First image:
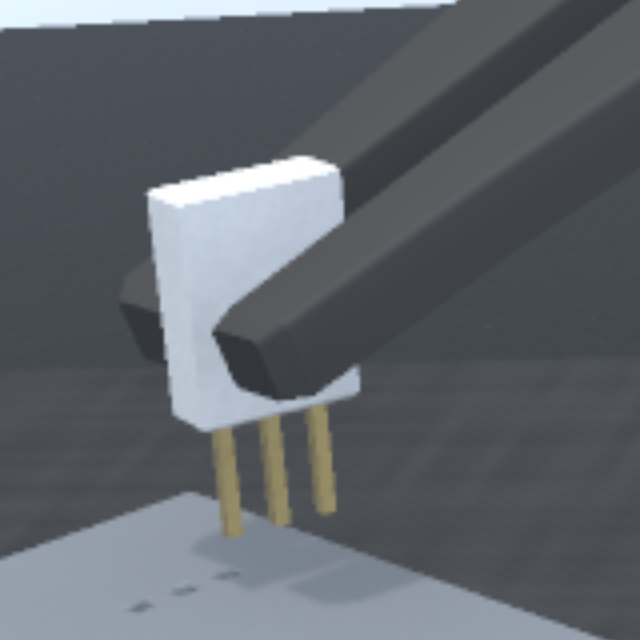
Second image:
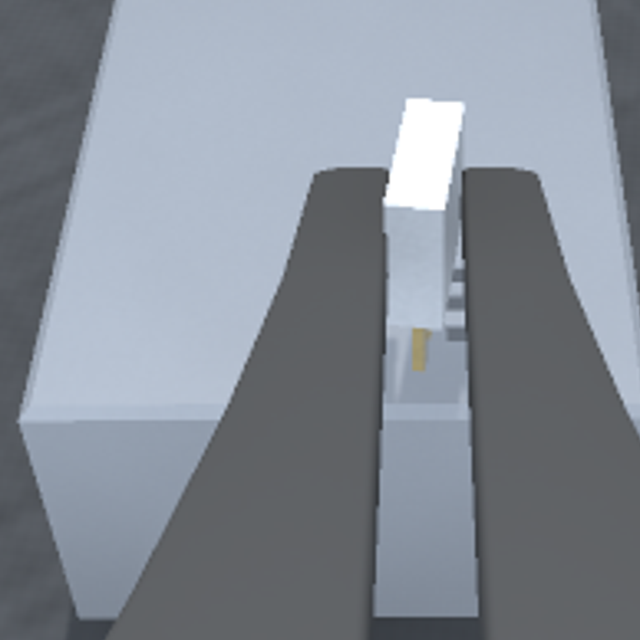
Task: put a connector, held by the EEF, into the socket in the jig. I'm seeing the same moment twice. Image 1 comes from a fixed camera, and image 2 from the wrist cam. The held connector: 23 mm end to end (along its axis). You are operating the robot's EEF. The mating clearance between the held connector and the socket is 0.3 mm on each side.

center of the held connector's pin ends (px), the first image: (280, 523)
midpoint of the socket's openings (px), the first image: (184, 588)
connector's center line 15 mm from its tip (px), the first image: (256, 298)
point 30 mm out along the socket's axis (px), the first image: (115, 132)
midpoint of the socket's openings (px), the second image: (456, 302)
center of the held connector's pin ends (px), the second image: (425, 334)
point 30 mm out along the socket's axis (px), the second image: (462, 49)
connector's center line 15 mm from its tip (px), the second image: (425, 217)
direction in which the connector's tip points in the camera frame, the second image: [0.00, 0.70, 0.71]
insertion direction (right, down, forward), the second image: [0.00, 0.72, 0.69]
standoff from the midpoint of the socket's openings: 3.2 mm
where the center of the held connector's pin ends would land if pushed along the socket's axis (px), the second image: (425, 357)
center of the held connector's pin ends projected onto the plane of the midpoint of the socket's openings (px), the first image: (286, 569)
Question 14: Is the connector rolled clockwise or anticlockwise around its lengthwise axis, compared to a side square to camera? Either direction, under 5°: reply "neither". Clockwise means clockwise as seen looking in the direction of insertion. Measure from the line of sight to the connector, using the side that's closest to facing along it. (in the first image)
anticlockwise
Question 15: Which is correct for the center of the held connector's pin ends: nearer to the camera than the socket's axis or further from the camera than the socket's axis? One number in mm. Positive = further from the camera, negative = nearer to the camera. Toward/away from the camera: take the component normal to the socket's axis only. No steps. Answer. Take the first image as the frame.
1.0
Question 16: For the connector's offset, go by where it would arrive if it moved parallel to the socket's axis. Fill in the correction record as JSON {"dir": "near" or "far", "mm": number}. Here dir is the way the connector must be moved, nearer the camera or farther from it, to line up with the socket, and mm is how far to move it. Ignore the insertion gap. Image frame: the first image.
{"dir": "near", "mm": 1.0}
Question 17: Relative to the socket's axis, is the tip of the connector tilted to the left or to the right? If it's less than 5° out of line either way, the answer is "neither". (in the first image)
neither
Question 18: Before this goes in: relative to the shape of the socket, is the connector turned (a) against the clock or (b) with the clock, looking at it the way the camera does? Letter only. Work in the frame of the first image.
b
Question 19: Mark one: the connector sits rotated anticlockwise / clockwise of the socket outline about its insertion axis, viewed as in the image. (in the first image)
clockwise
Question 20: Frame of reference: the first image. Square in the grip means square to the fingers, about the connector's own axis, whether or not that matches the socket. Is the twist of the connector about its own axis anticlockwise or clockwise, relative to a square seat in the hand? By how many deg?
8° clockwise
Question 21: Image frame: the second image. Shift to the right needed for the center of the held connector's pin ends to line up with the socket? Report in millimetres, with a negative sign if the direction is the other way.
2.7
